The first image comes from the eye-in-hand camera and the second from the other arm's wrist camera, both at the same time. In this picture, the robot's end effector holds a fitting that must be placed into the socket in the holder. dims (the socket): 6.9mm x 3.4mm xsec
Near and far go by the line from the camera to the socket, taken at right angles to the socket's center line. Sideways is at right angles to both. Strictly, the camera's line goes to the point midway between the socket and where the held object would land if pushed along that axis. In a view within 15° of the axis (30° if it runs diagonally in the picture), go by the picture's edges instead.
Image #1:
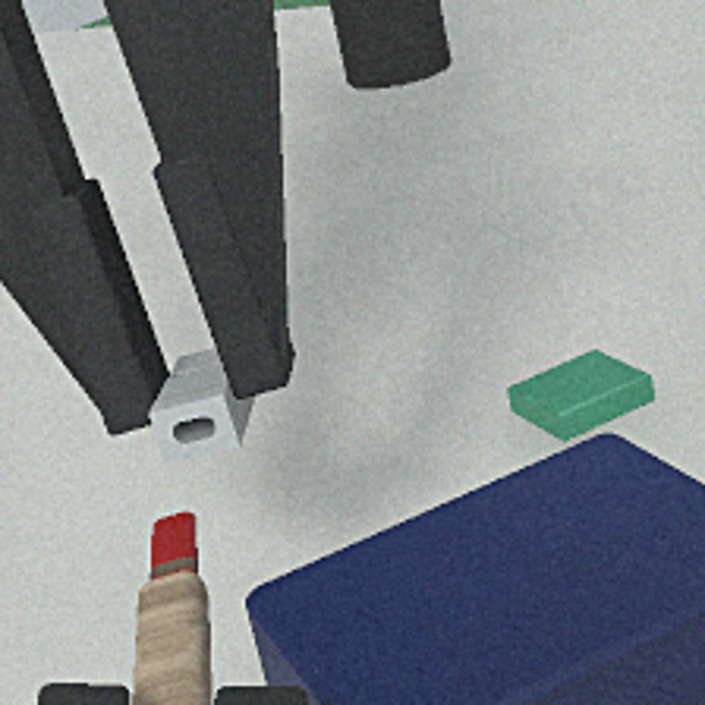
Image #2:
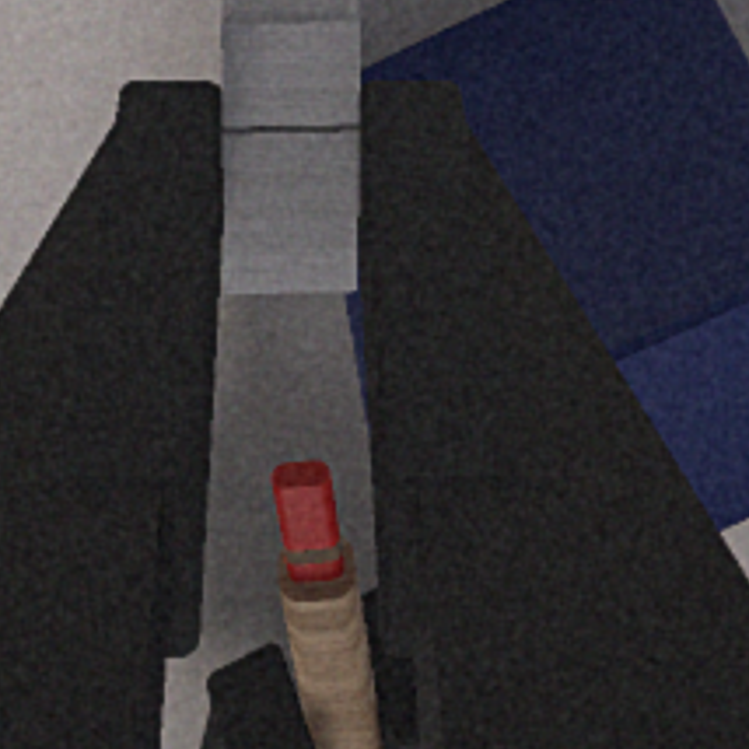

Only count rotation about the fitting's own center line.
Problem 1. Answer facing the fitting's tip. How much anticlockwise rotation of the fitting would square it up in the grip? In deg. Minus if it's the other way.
19.9
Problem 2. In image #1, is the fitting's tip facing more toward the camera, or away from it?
away
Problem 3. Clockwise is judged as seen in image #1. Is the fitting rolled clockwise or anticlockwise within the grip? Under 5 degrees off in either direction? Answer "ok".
anticlockwise
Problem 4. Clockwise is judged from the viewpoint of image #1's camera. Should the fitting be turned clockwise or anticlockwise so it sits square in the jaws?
clockwise
